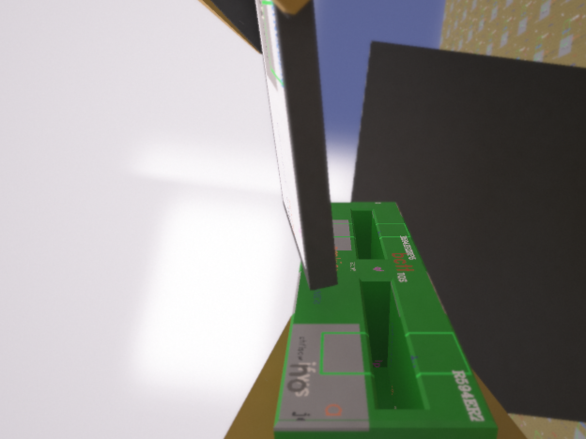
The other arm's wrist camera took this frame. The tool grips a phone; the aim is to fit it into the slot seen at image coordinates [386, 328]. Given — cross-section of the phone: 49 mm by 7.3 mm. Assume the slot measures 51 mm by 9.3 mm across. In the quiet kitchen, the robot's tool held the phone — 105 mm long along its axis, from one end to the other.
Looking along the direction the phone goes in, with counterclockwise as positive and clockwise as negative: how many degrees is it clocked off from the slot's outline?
14°
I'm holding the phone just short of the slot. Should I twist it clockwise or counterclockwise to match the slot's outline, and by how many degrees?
Clockwise, 14 degrees.
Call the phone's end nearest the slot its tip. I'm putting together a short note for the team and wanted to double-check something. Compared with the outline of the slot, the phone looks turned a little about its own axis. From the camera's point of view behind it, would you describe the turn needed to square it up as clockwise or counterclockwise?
Clockwise
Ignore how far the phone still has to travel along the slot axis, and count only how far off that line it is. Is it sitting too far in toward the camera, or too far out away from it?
Too far out away from it
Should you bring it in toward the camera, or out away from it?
In toward the camera
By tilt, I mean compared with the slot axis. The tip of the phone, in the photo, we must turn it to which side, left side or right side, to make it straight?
left
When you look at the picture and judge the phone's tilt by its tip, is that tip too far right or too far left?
The tip is too far right.
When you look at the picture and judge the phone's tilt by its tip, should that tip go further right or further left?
The tip should go further left.
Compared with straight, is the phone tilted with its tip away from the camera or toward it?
It's tilted with its tip away from the camera.
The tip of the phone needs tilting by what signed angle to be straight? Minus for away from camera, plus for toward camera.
+9°
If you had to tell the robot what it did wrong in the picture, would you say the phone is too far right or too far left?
I'd say it's too far left.
